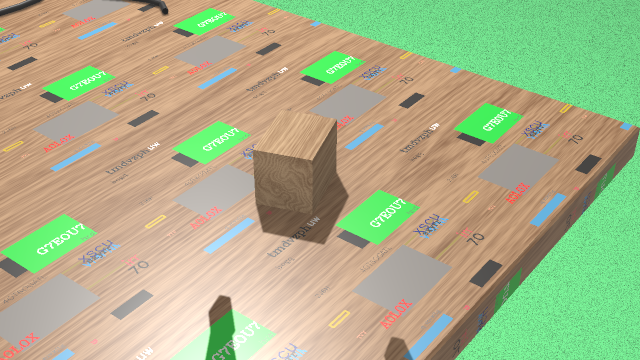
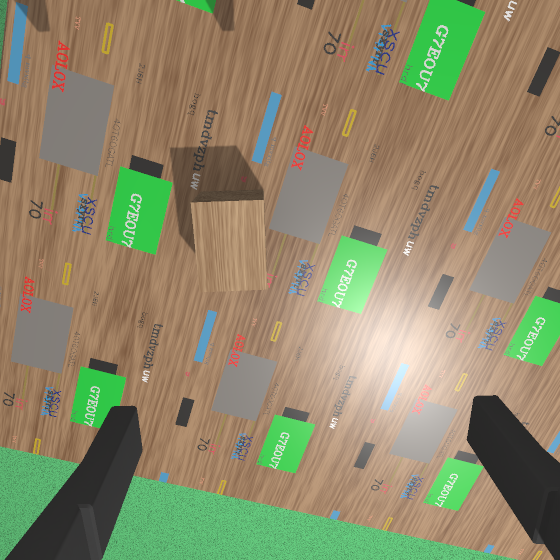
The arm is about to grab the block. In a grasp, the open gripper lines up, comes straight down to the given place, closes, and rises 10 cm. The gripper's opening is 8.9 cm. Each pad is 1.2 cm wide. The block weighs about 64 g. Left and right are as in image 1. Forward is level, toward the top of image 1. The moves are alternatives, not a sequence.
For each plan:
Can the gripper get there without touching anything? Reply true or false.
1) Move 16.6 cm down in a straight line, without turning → false
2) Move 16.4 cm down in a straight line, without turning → false
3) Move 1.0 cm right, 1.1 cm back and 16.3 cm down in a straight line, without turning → true
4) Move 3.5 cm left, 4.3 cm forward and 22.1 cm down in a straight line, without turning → false
